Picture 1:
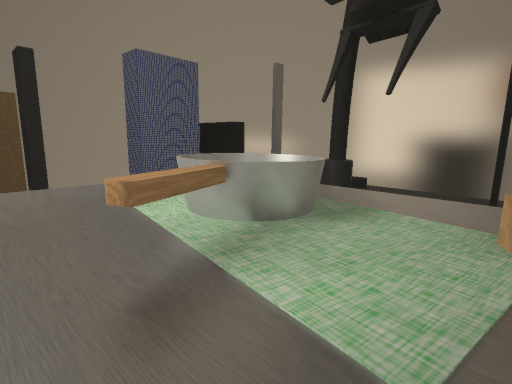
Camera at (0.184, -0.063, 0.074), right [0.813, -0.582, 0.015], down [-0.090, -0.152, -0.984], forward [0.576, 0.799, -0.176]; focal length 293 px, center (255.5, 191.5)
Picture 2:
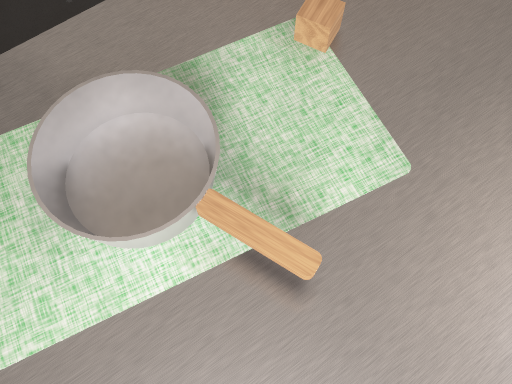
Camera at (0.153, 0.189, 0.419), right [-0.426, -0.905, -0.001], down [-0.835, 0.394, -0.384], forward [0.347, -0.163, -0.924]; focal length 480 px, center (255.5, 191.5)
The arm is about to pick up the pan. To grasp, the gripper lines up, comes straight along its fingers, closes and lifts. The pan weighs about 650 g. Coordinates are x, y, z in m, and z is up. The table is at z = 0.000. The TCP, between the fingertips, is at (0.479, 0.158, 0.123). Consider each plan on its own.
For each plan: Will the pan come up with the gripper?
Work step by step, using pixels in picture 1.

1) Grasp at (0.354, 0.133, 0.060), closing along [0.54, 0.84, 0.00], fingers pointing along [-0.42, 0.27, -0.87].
Open fingertips: (277, 154) and (290, 160)
Their height above the table: 0.060 m
Way in: clear.
Between the pads: nothing. They close 0.006 m short of it.
Answer: No

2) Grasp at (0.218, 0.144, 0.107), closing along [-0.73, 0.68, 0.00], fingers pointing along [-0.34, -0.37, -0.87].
Open fingertips: (43, 82) and (166, 81)
Their height above the table: 0.107 m
Way in: clear.
Between the pads: nothing. They close 0.063 m short of it.
Answer: No
